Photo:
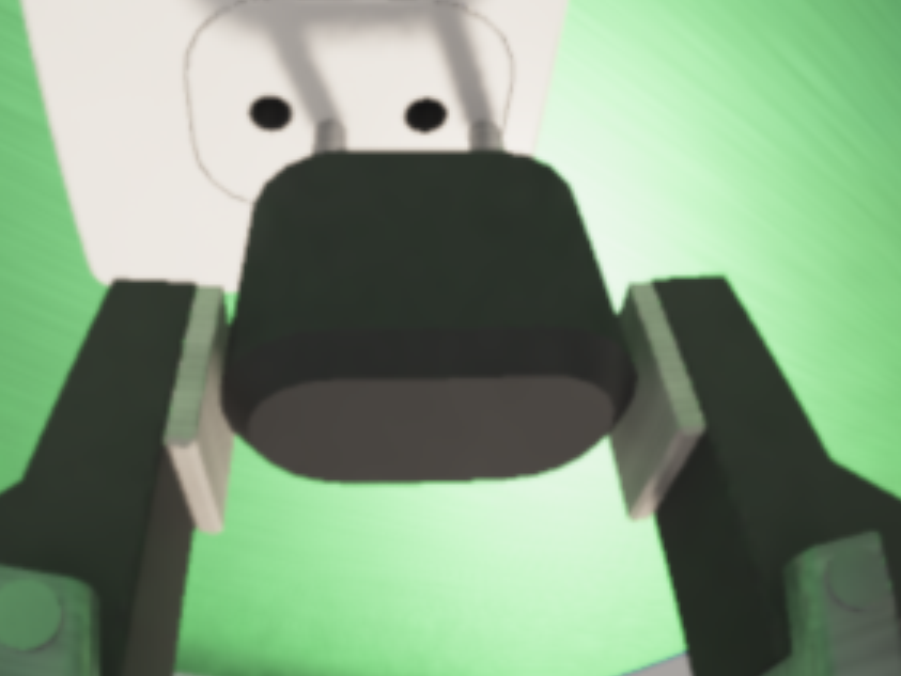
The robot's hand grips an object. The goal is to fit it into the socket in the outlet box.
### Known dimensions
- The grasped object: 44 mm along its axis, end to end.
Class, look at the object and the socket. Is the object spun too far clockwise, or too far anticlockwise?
anticlockwise
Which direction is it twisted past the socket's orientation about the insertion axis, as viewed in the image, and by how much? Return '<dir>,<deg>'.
counterclockwise,2
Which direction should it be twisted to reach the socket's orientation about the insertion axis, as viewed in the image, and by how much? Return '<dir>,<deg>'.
clockwise,2
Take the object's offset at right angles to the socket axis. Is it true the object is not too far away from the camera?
No
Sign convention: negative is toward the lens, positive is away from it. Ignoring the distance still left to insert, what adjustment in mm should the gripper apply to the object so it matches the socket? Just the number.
-3
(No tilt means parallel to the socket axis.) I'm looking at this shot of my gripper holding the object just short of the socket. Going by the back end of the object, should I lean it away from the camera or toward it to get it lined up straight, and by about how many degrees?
Away from the camera, 4°
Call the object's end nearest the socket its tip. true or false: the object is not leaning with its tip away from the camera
false
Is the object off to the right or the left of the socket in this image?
The right
